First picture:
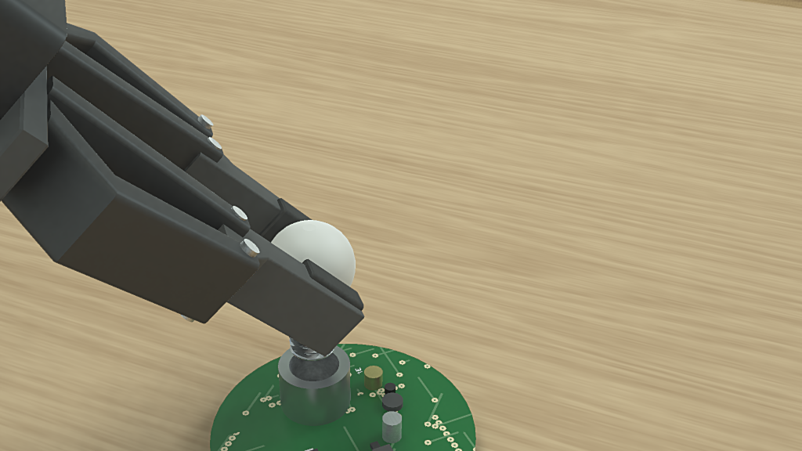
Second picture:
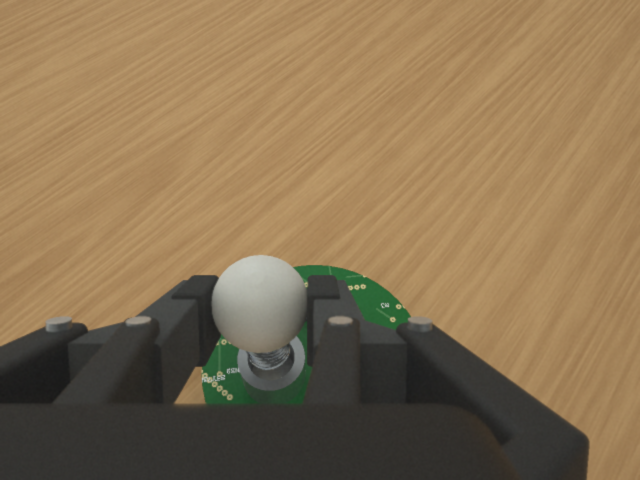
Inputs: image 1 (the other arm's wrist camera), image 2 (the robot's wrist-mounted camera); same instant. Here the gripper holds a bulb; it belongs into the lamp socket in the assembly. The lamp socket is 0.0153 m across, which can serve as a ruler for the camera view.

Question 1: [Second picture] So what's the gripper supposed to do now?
It's lined up and straight, so push it straight in.
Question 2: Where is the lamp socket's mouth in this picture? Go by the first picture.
(314, 364)
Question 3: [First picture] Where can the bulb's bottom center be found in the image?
(312, 347)
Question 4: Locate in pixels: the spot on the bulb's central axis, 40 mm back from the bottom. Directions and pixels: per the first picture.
(309, 235)
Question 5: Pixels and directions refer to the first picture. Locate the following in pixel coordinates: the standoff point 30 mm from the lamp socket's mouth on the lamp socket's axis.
(311, 284)
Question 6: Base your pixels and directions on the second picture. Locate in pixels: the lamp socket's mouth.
(271, 357)
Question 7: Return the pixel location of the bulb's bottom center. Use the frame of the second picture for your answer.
(268, 349)
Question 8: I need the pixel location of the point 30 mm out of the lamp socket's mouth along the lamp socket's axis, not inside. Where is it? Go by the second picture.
(263, 314)
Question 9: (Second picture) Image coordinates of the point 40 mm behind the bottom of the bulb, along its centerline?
(257, 283)
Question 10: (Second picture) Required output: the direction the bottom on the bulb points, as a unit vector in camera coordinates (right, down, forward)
[0.00, 0.60, 0.80]
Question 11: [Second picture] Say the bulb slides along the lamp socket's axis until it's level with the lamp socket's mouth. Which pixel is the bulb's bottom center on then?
(270, 357)
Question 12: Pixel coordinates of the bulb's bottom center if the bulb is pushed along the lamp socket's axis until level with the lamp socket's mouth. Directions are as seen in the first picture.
(313, 363)
